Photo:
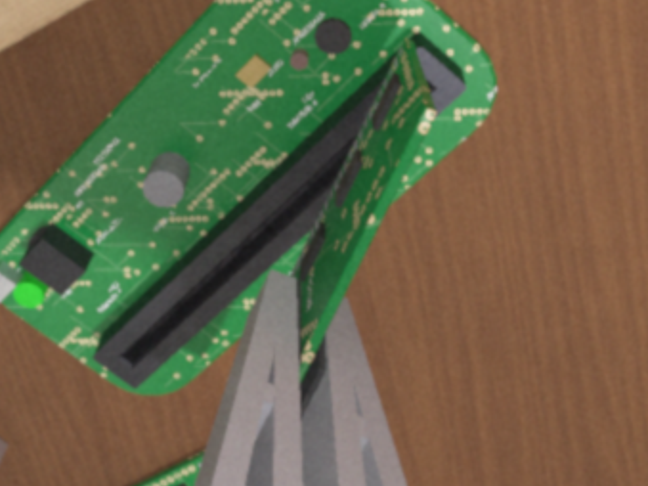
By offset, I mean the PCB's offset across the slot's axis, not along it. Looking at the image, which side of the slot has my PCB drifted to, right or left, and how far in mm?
Right, 8 mm

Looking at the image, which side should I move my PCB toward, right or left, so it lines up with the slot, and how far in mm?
Left, 8 mm

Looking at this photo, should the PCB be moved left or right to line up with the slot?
It should be moved left.

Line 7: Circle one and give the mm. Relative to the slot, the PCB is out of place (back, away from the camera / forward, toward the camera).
Forward, toward the camera, 3 mm

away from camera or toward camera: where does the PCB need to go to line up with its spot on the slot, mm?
away from camera, 3 mm

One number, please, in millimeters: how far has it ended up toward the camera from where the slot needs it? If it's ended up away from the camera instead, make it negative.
+3 mm

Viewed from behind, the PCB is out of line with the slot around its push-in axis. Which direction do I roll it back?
Clockwise

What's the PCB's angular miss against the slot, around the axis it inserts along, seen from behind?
18 degrees counterclockwise

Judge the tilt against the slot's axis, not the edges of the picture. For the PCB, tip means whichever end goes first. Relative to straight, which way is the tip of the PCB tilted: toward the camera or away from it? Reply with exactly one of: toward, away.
away
